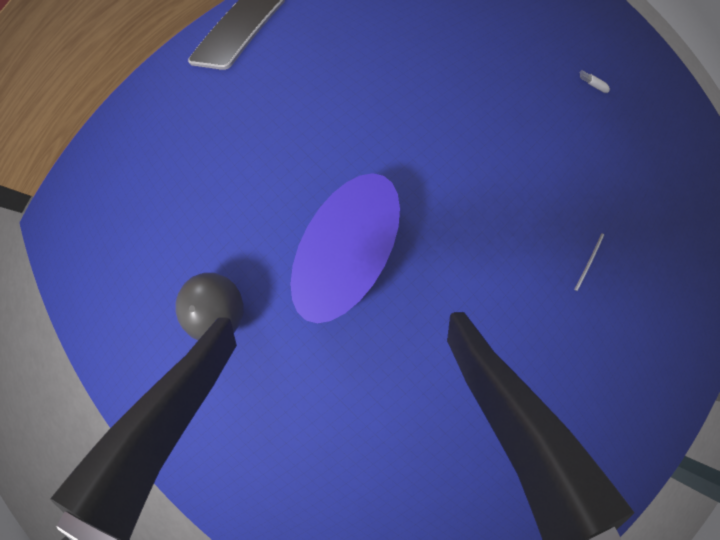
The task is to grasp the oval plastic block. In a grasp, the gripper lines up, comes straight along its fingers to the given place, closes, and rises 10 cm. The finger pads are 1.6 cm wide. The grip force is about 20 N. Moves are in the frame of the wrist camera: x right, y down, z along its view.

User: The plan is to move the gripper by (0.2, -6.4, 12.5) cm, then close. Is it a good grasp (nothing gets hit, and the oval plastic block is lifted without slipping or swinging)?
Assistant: Yes

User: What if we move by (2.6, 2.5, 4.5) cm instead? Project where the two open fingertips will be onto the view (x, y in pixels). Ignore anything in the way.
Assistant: (307, 360) and (466, 353)

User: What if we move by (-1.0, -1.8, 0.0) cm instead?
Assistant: (212, 294) and (426, 288)

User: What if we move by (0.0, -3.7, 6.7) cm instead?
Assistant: (272, 257) and (420, 253)

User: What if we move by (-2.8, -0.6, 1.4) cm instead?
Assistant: (195, 313) and (382, 311)
